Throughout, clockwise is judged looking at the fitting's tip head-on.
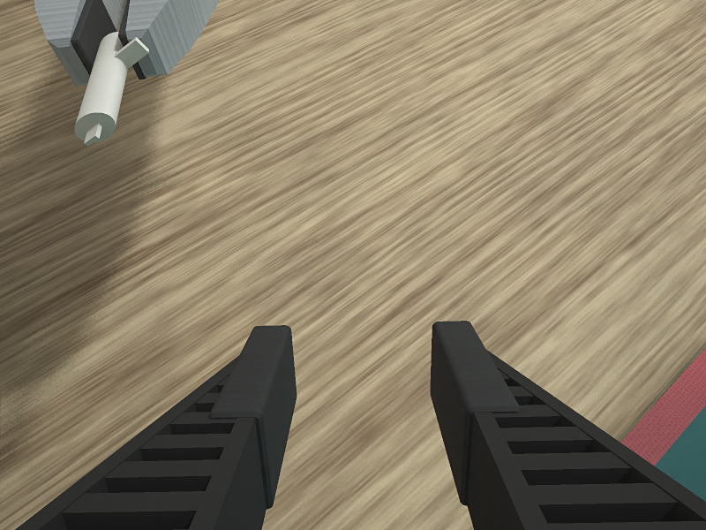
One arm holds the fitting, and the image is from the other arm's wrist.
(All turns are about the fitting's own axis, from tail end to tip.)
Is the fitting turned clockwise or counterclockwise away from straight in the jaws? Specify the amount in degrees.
Counterclockwise, 27 degrees
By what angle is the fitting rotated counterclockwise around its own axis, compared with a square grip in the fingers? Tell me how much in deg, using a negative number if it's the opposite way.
27
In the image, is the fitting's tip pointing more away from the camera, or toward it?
Toward
